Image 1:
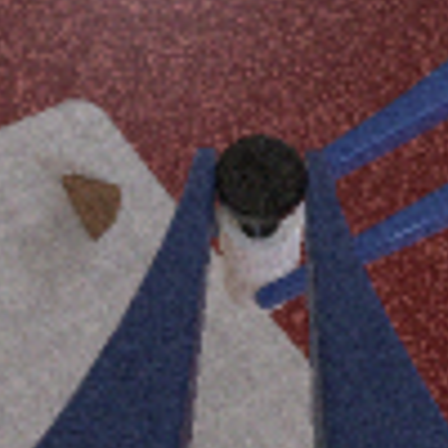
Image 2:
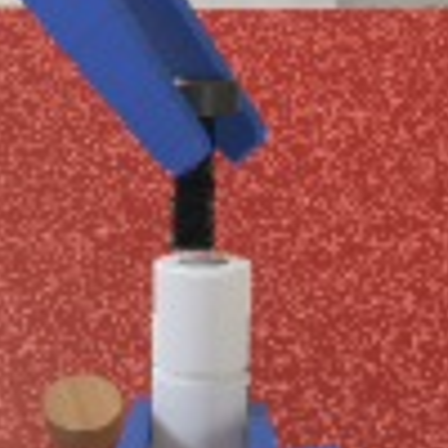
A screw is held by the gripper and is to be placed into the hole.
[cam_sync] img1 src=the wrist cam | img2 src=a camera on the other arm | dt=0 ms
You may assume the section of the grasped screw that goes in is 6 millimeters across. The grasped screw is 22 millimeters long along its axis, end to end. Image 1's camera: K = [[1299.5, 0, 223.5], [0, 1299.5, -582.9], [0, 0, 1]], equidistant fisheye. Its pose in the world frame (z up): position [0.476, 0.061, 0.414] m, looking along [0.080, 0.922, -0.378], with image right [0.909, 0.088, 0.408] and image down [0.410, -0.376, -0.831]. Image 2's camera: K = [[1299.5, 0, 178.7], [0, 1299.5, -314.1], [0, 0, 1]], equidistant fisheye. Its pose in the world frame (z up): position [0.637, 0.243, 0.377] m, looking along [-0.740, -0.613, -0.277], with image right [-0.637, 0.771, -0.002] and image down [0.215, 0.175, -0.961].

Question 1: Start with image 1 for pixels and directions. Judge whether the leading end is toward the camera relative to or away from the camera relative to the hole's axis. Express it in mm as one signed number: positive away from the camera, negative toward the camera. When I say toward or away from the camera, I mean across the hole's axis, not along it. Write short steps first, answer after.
Image 1: leading end at (259, 220), hole at (260, 212)
Image 2: leading end at (192, 247), hole at (203, 261)
Let g be the gap along the axis, d the offset away from image 1's camera, and s the offset to the right in image 1
s ≈ -0.2 mm
In image 1 it looks -1.3 mm out along the axis: 0.28 g + 0.96 d = -1.3
In image 2 it looks 1.8 mm out along the axis: 0.98 g - 0.11 d - 0.19 s = 1.8
Solving: g = 1.6 mm, d = -1.8 mm
Answer: -1.8
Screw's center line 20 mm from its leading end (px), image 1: (260, 179)
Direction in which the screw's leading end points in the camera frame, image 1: [0.02, 0.78, 0.63]
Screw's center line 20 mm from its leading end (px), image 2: (195, 93)
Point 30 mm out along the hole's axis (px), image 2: (208, 28)
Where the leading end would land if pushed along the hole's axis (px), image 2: (191, 259)
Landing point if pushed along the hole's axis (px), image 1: (259, 223)
